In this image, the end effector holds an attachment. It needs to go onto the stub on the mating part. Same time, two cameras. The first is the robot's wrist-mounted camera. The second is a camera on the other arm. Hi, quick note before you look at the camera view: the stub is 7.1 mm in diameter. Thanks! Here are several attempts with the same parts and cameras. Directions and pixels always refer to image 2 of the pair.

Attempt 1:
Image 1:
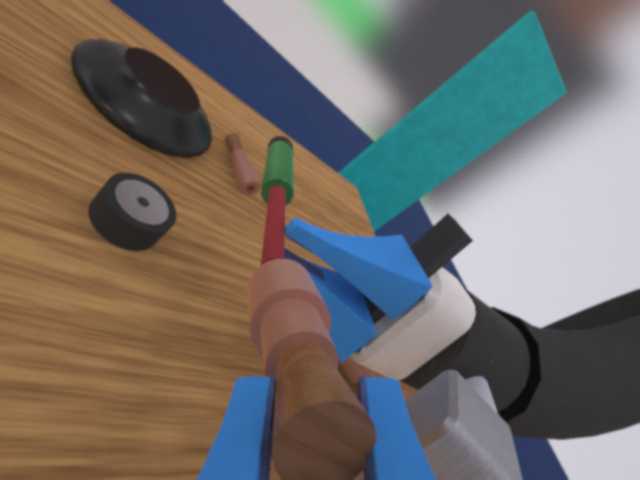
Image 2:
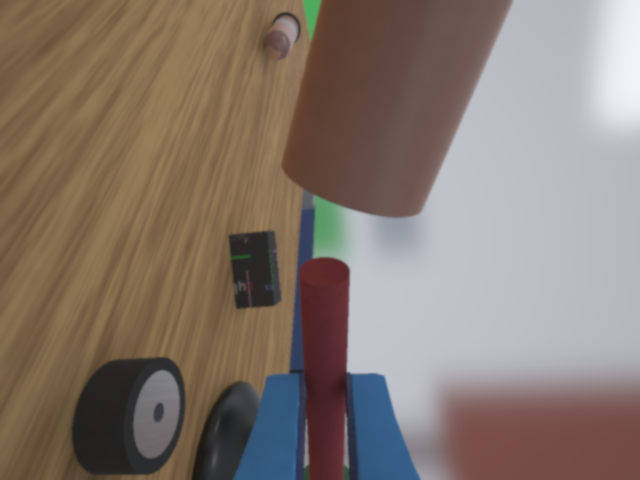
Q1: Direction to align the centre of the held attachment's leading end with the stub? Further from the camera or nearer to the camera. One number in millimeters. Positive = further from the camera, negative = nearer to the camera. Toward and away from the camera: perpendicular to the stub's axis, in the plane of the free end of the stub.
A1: 1

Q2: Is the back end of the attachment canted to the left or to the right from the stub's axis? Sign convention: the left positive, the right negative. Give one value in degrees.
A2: -17

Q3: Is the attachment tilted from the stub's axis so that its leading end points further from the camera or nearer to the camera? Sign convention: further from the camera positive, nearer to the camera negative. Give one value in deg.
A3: -5

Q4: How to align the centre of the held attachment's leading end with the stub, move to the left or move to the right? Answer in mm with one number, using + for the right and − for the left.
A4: -3

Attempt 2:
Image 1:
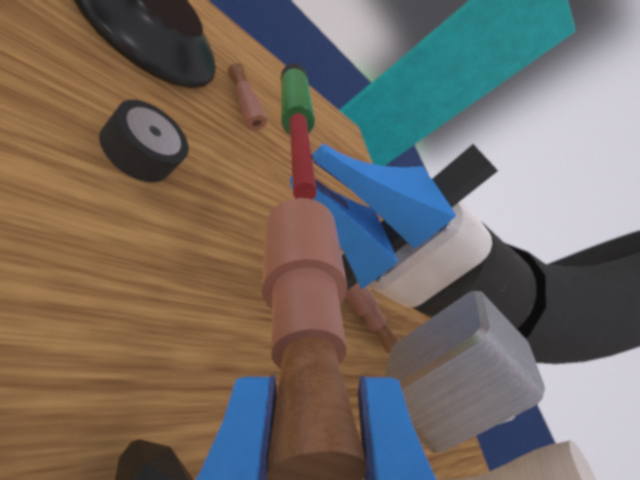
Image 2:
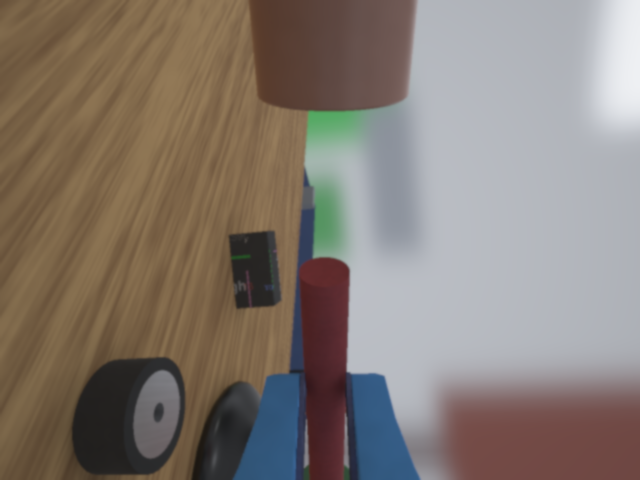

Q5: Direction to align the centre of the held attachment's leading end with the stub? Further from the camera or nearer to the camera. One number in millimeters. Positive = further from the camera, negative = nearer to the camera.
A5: -4

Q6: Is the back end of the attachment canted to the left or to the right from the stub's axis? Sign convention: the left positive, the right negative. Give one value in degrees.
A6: 0

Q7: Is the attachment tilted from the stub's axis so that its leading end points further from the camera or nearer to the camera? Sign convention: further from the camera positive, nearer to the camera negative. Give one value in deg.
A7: 0

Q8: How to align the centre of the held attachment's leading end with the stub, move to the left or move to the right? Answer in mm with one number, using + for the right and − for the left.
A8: -1

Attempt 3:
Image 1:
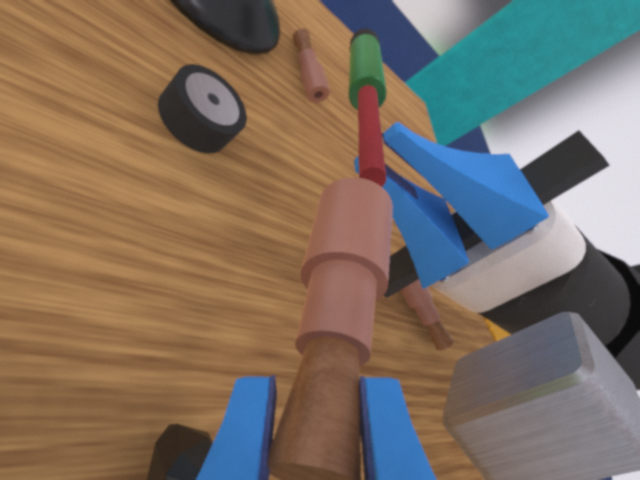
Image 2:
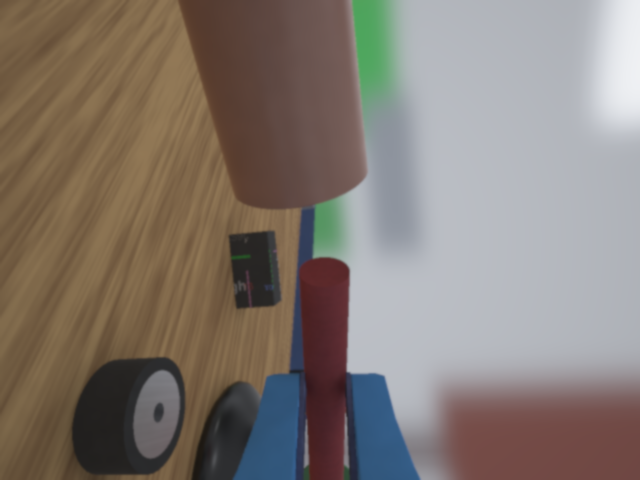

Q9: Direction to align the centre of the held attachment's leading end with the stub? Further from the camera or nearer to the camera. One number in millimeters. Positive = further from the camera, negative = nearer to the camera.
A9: -3

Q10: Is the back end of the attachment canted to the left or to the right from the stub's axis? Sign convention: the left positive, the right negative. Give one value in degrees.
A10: 8

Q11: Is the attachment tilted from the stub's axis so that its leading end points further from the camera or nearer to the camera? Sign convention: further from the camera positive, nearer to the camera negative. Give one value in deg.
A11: -1

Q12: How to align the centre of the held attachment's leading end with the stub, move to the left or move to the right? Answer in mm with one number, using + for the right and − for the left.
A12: 3

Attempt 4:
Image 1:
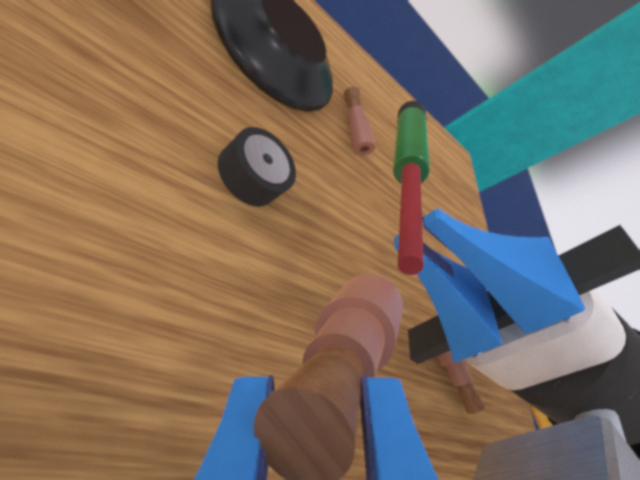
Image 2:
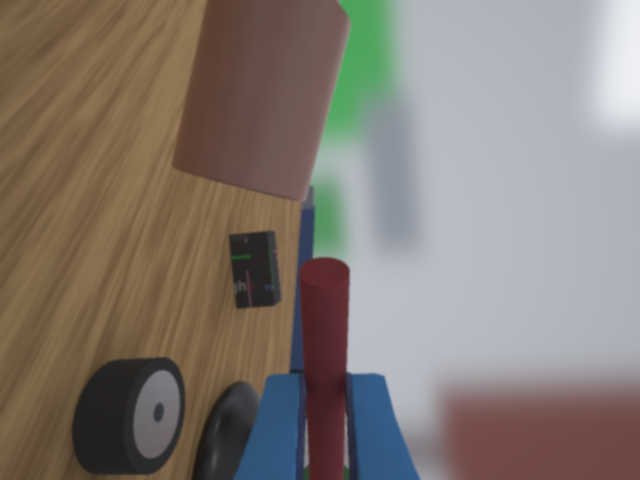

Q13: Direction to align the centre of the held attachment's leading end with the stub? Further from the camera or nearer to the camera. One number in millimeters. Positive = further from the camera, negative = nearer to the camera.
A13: -5

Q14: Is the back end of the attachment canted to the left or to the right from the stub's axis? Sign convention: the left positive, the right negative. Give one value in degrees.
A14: -18

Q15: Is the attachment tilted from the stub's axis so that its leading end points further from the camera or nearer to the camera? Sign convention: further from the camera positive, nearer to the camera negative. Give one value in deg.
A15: -22

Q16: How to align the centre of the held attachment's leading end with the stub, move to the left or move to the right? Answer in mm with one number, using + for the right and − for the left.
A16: 10

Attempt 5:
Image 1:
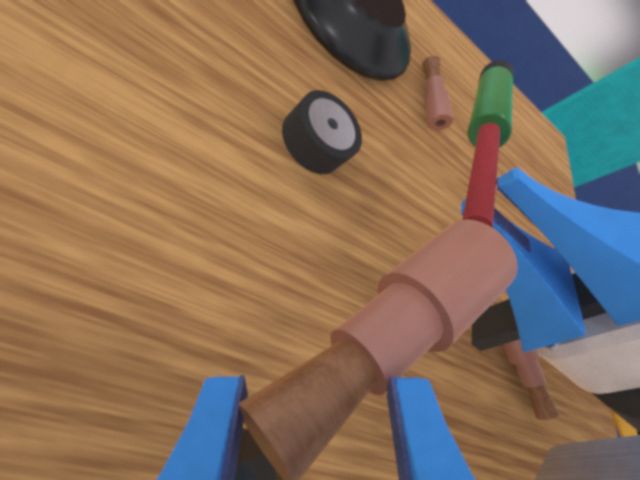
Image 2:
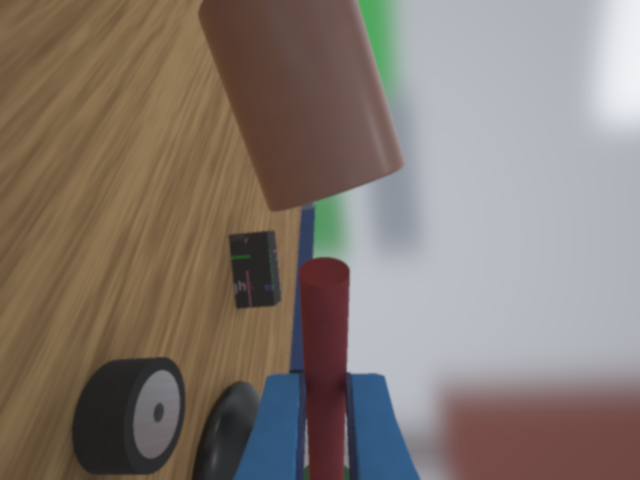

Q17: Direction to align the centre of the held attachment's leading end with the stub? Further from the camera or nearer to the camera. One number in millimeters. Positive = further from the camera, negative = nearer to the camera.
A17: 0

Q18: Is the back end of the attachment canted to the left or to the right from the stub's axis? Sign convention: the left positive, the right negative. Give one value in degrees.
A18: 19

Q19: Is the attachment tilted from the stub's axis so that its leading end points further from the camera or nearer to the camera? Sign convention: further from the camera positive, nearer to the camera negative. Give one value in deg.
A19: -20

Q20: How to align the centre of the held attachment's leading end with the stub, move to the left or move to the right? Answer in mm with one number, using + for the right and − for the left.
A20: -2
